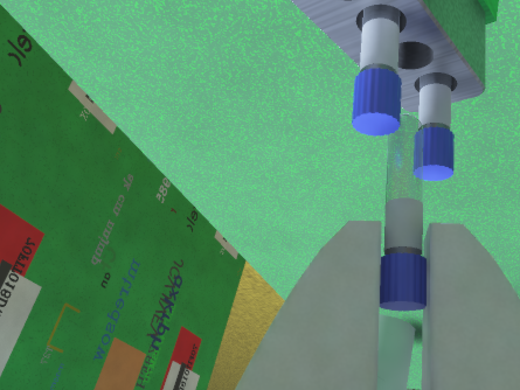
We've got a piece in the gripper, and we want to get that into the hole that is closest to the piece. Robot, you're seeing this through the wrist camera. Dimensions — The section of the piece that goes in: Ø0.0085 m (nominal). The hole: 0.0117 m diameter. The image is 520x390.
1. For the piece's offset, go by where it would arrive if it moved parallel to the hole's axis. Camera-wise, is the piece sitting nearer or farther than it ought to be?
nearer
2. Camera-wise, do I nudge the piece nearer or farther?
farther
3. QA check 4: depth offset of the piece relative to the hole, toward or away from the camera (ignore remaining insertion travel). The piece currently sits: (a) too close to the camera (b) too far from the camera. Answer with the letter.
a
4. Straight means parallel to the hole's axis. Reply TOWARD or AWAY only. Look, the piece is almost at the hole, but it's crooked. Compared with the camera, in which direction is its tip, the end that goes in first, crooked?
AWAY
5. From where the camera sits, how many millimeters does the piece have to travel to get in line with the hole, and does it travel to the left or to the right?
0.7 mm, to the right
